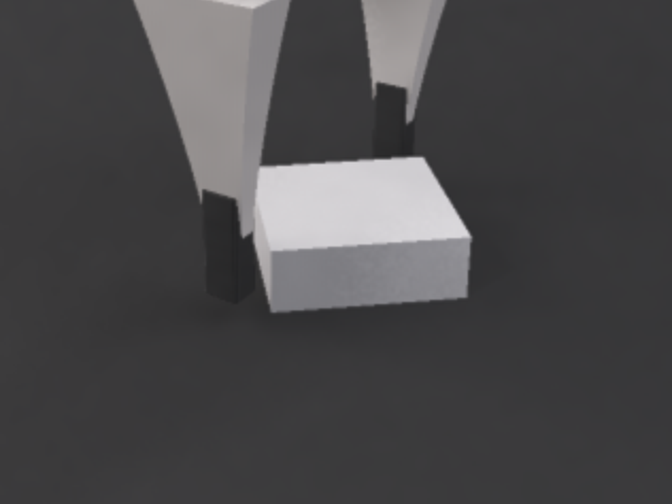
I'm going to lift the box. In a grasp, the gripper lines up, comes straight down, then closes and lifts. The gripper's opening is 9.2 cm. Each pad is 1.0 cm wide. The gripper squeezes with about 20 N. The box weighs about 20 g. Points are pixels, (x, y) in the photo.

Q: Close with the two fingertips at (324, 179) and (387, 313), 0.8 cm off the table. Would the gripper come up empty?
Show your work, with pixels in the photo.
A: Way in: clear.
The fingers overlap it by 1.3 cm from their tips.
Width at the pads: 5.8 cm
Once gripped, the pads press on it head-on.
Weight: about 20 g
Center of mass: (351, 229), 0.0 cm horizontally from the middle of where it's gripped
The pads can hold that.
Answer: No.
